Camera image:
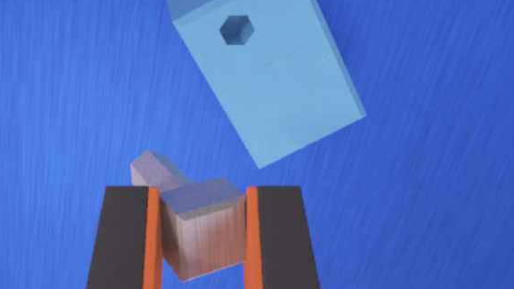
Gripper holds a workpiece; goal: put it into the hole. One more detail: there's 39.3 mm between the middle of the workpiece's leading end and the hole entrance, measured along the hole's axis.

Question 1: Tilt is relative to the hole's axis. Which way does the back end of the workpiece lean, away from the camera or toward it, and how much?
Toward the camera, 7 degrees.

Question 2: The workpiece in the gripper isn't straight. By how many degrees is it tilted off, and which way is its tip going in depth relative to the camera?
7°, tip away from the camera

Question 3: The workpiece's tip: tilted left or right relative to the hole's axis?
left

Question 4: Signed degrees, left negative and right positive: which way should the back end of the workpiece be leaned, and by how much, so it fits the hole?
-19°

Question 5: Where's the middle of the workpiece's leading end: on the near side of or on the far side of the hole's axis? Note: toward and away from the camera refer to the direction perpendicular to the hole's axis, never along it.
far side

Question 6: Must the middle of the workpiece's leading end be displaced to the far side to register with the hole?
no
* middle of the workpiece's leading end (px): [149, 169]
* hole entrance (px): [237, 30]
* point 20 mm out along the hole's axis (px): [252, 61]
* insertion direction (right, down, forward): [-0.14, -0.47, 0.87]
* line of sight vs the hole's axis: 25 degrees
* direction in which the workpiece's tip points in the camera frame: [-0.42, -0.26, 0.87]
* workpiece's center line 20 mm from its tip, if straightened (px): [155, 230]
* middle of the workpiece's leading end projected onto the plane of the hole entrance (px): [140, 86]
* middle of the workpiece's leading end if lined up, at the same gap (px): [271, 100]
